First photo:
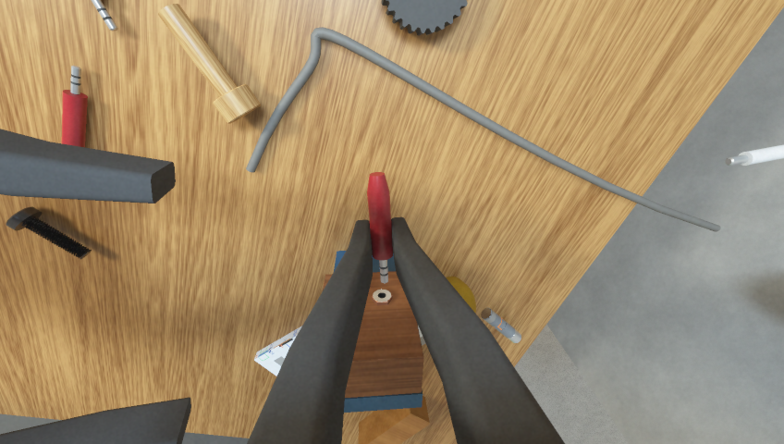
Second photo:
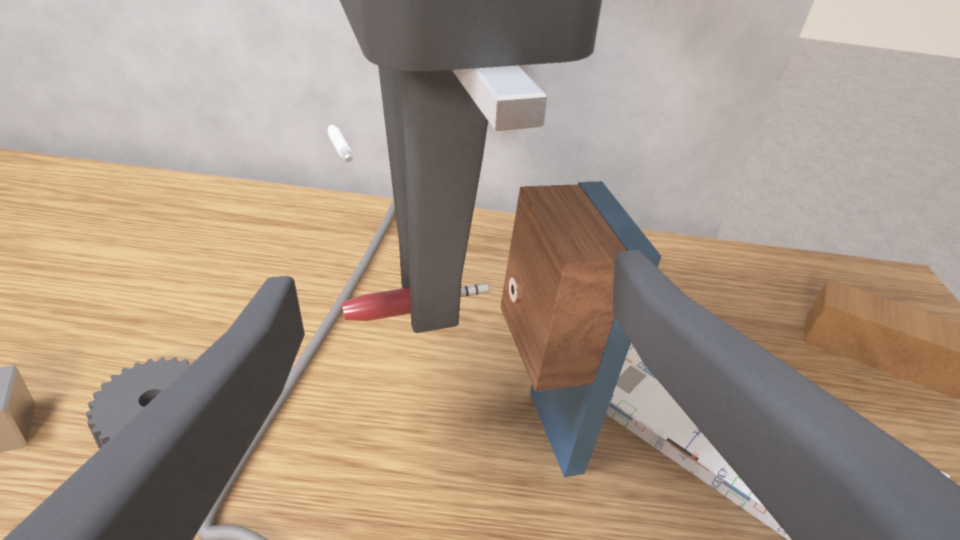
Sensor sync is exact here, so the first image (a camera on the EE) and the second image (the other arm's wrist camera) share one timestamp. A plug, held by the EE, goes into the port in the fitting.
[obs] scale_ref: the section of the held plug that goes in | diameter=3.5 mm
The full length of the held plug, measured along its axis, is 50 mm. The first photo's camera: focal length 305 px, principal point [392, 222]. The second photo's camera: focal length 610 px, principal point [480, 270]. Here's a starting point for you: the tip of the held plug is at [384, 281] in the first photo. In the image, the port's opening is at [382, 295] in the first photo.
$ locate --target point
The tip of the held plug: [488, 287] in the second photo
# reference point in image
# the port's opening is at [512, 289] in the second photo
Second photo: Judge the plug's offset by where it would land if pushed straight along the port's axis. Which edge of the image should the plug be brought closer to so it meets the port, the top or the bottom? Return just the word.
bottom
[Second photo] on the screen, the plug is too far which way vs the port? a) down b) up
b
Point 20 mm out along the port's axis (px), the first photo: [381, 259]
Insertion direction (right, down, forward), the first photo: [0.00, 0.89, 0.46]
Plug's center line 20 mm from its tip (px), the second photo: [432, 296]
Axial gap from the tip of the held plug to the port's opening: 8.5 mm
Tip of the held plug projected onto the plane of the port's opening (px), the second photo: [512, 285]
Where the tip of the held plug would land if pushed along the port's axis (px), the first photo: [384, 296]
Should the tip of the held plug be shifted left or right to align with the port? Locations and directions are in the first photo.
Left
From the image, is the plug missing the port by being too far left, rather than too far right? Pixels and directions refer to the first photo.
No
